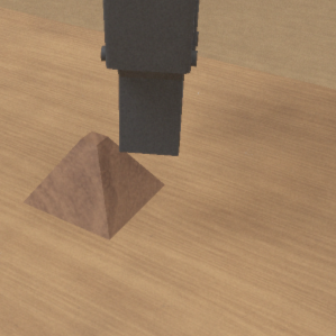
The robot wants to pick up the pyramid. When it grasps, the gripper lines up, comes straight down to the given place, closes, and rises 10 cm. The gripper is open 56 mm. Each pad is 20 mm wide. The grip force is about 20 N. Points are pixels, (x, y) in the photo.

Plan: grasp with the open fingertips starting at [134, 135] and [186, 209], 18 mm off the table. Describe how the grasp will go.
A finger catches its edge, and pushes it aside.
